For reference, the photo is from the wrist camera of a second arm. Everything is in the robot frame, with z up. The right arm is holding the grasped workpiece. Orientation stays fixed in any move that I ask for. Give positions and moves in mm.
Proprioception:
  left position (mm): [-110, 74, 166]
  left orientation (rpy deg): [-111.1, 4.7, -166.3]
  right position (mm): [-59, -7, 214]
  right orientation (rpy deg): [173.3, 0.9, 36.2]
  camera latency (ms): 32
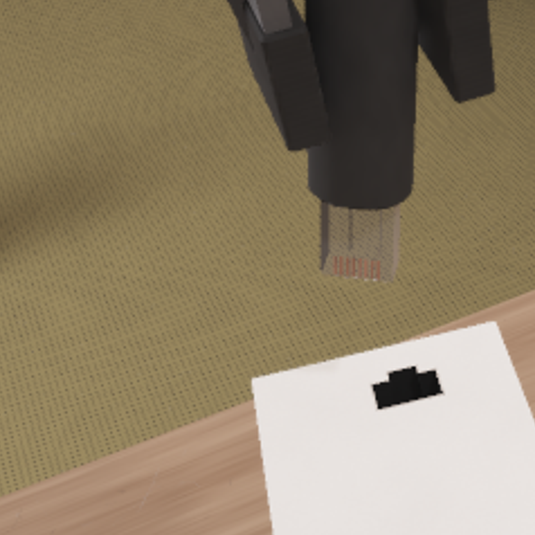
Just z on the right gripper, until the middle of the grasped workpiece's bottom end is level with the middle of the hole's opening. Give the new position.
[-59, -7, 184]
